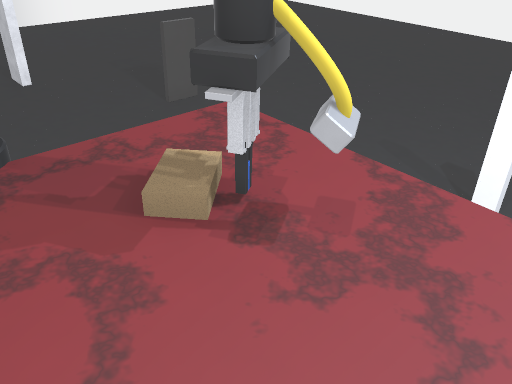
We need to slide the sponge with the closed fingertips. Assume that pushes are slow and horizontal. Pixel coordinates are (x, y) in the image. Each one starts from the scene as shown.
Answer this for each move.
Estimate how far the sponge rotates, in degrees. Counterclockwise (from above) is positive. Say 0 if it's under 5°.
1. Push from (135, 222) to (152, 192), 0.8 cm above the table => -23
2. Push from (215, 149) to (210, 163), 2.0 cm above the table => -12
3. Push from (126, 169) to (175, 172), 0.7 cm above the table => -15
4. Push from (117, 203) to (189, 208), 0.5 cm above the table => 38
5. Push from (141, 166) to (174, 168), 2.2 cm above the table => -15
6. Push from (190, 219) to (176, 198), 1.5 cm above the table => -10
